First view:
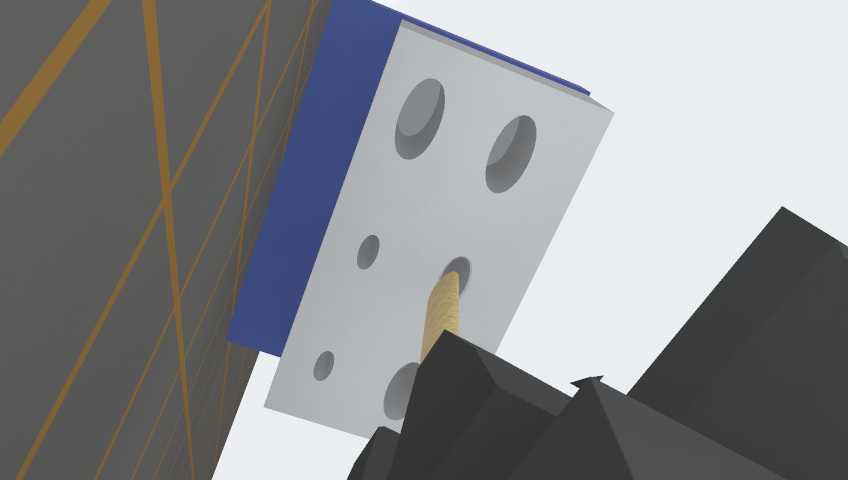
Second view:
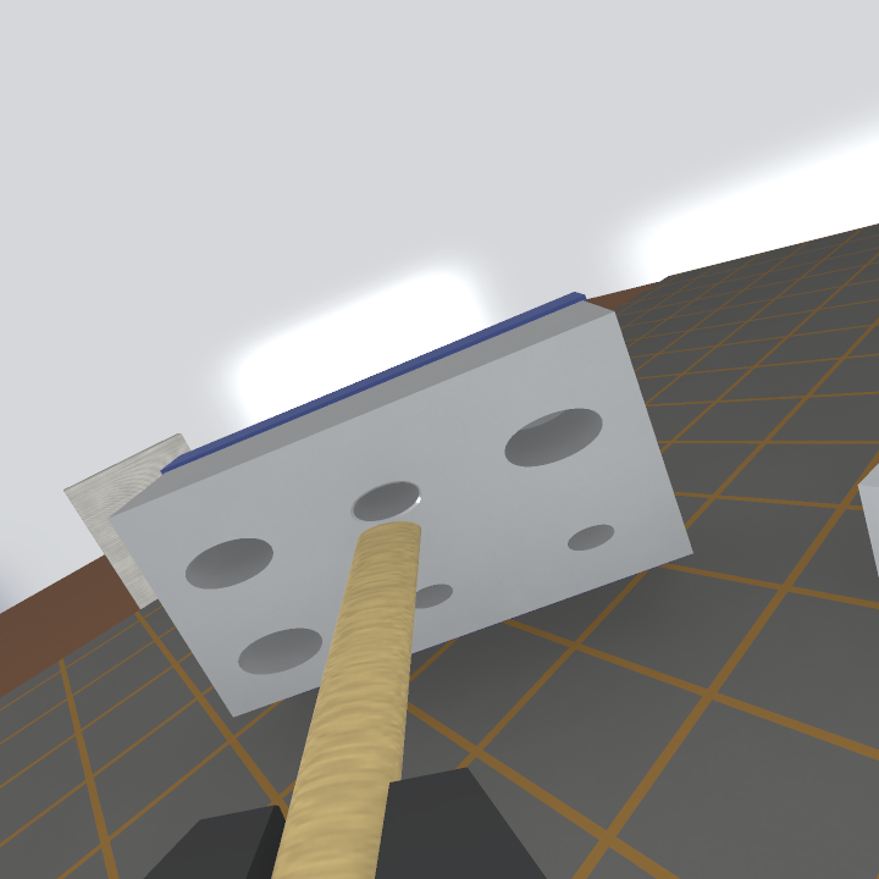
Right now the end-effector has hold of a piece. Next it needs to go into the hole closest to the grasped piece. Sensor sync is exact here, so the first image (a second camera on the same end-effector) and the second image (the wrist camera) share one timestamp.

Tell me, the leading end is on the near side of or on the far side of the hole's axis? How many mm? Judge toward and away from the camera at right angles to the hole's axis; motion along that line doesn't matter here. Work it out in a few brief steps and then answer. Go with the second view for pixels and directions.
The second view: leading end at (389, 534), hole at (385, 503)
The first view: leading end at (443, 292), hole at (453, 282)
Let g be the gap along the axis, d the offset away from the second view's camera, and s the offset to the right in the second view
s ≈ 1.7 mm
In the second view it looks 5.0 mm out along the axis: 0.4 g + 0.91 d - 0.02 s = 5.0
In the first view it looks 1.9 mm out along the axis: 0.43 g - 0.81 d + 0.39 s = 1.9
Solving: g = 7.3 mm, d = 2.3 mm
Answer: 2.3 mm to the far side
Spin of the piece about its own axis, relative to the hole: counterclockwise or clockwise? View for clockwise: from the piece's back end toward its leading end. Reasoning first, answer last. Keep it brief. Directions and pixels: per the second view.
Across its leading end, its midline runs from (358, 540) to (420, 528)
Matched to the hole, that would run from (360, 544) to (418, 524)
So it's rolled about 9° clockwise
Answer: Clockwise
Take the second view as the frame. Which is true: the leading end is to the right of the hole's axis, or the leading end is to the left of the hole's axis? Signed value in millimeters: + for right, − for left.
1.7
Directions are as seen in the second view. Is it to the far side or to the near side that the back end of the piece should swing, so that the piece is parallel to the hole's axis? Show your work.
If it were straight, the piece would be seen about 27° from end-on
It's seen about 33° from end-on
Its back end leans 33 - 27 = 6° to the far side, so its leading end points to the near side
Answer: Near side
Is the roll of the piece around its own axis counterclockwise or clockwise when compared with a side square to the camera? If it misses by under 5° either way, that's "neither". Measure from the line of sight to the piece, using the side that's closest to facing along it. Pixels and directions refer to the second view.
Counterclockwise
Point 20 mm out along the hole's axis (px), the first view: (459, 326)
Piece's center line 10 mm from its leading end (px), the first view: (441, 311)
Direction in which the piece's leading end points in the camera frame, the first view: [0.06, -0.29, 0.95]
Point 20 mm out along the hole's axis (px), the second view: (373, 557)
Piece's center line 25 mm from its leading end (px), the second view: (371, 640)
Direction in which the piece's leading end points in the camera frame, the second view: [0.01, -0.40, 0.92]
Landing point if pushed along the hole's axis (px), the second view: (392, 516)
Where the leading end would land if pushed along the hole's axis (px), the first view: (441, 278)
